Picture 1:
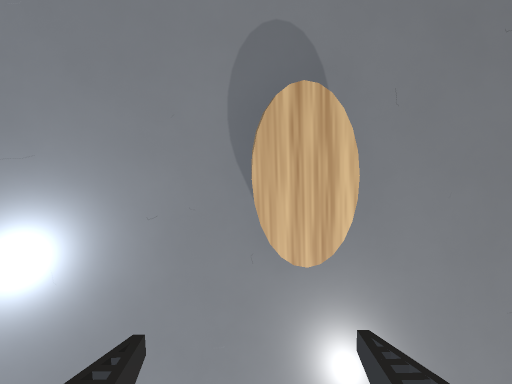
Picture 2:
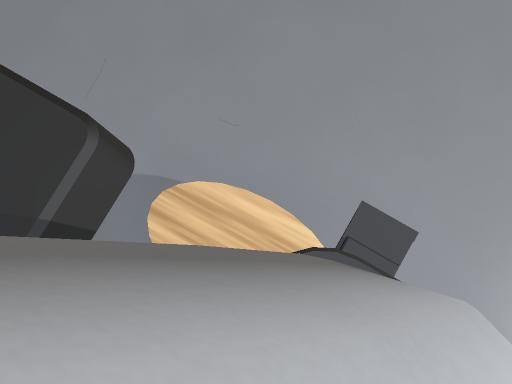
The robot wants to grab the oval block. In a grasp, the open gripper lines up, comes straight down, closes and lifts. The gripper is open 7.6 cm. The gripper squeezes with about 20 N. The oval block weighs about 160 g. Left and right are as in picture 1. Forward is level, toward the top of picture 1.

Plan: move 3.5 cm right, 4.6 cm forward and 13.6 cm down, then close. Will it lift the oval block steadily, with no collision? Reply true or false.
true
